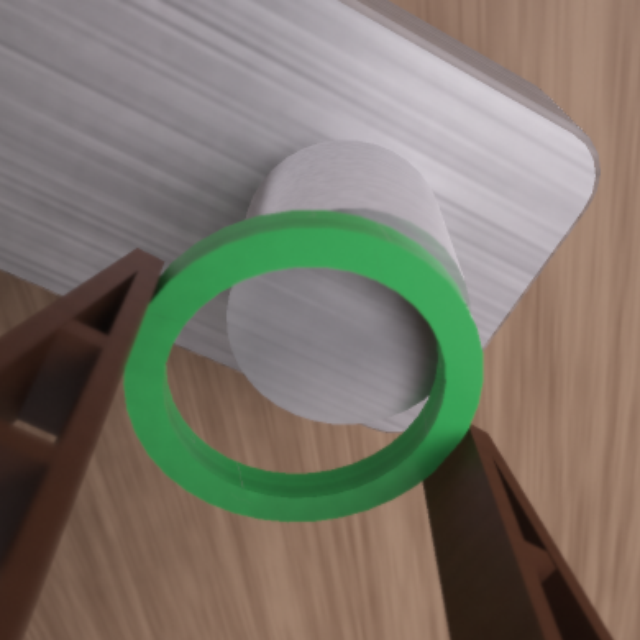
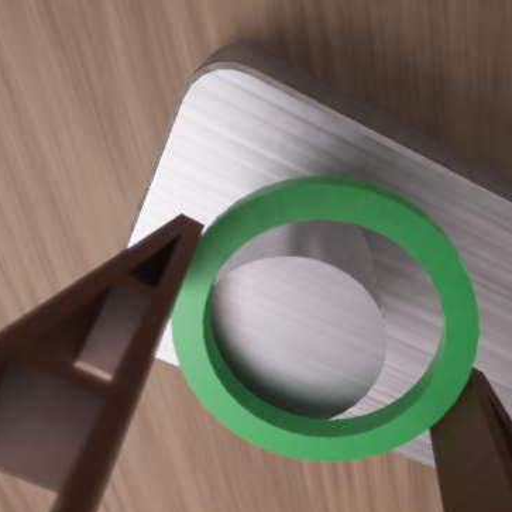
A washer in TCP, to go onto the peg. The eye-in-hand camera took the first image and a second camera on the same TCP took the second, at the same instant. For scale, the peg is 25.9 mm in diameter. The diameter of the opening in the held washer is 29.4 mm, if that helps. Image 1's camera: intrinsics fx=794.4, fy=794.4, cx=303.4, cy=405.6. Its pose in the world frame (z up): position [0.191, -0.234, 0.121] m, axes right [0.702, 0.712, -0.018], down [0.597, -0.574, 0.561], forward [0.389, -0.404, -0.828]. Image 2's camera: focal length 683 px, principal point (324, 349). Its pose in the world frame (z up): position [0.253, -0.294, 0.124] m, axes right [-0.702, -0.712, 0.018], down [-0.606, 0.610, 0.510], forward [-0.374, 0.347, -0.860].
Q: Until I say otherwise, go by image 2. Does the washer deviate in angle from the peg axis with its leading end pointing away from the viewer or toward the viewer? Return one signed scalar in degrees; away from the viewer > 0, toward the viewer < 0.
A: 2.6
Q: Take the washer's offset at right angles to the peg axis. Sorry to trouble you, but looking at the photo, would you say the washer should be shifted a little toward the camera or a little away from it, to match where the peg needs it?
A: away
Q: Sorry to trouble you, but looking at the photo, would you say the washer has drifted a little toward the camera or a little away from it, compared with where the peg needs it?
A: toward
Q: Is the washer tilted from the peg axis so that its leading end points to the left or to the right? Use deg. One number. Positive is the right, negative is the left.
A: 4.6
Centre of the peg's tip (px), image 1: (347, 325)
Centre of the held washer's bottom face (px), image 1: (303, 371)
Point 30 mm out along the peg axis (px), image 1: (358, 515)
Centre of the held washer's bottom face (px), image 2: (325, 322)
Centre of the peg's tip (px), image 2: (289, 347)
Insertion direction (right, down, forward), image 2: [-0.02, -0.51, 0.86]
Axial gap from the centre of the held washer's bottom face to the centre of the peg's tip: 1.8 mm
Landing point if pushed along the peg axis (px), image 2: (324, 315)
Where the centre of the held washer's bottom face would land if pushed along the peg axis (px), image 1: (303, 362)
